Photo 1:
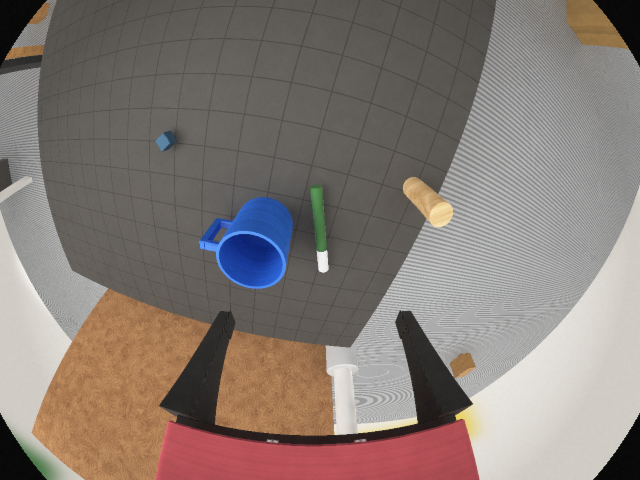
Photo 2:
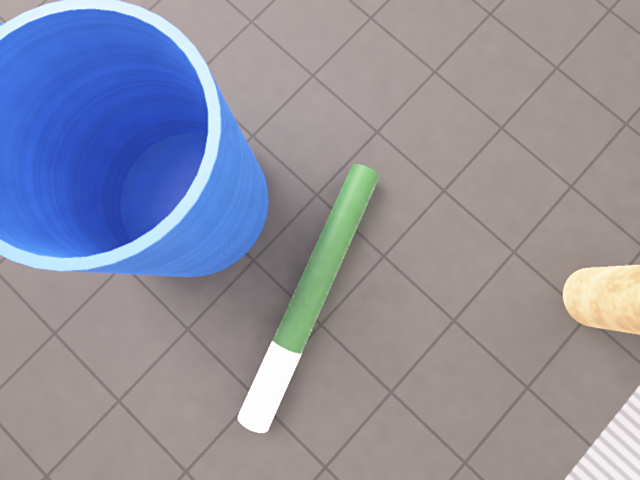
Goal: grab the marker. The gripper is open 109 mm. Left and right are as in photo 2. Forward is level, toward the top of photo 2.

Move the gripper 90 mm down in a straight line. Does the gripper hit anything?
No.
